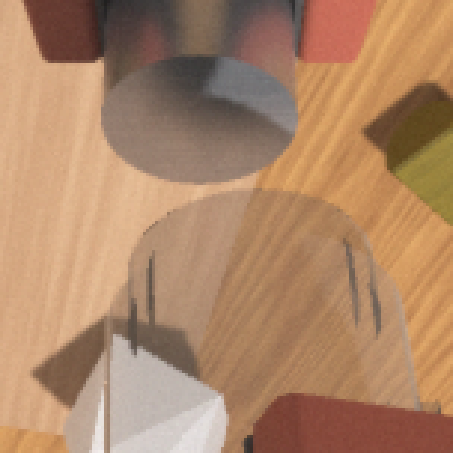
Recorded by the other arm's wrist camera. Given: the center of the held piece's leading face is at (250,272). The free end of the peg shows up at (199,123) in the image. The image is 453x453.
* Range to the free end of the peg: 13.6 cm
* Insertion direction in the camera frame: [0.00, -0.86, 0.50]
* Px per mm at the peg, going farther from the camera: 5.9
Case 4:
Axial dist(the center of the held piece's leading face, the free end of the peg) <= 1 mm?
No
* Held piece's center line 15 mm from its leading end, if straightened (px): (253,391)
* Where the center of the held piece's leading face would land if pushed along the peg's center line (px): (247,171)
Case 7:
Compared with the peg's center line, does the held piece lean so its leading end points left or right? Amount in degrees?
Left, 2°
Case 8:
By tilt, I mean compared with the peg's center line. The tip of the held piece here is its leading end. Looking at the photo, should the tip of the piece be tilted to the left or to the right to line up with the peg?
To the right.
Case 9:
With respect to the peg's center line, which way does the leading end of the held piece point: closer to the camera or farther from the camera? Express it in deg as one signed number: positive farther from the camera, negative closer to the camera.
7
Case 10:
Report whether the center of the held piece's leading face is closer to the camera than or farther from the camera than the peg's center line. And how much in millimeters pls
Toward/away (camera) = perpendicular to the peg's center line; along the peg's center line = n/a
Farther, 8.6 mm
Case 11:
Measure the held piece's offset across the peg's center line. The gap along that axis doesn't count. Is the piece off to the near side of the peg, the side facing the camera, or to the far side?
far
